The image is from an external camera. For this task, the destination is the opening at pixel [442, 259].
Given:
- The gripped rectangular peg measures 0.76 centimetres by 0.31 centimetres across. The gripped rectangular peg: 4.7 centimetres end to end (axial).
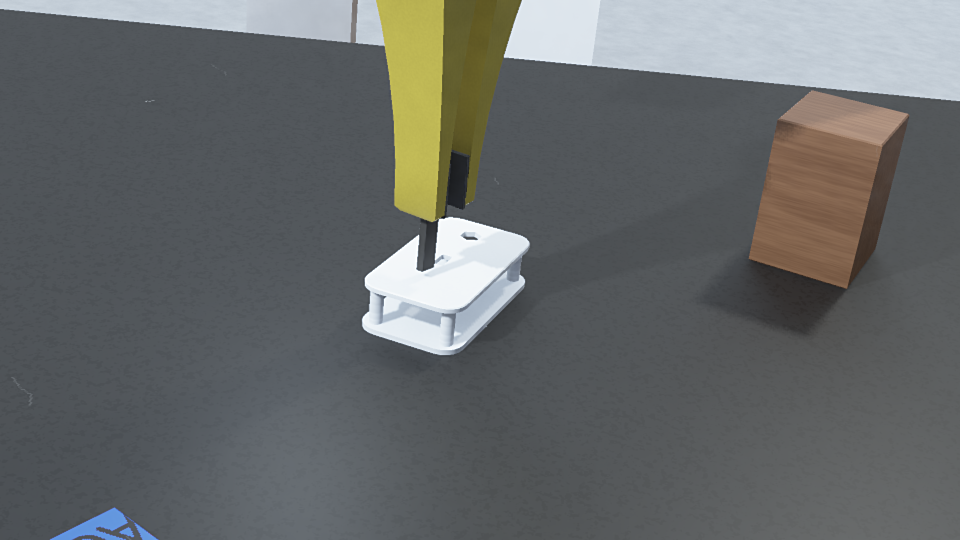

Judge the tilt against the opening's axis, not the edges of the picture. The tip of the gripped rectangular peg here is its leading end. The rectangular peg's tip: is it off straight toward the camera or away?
Toward, by 8.0°.
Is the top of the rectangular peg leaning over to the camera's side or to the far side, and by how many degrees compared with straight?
To the far side, 8.0 degrees.
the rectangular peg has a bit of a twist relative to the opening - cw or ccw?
cw
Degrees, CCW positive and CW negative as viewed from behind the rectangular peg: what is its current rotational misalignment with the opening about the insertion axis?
-9.3°
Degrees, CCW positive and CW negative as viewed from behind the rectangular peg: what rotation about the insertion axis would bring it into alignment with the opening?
9.3°
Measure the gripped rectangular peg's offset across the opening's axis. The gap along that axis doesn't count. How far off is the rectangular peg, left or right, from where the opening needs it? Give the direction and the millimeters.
6.0 mm left
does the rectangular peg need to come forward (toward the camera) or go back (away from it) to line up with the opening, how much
back, 14.0 mm
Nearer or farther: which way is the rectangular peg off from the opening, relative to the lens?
Nearer
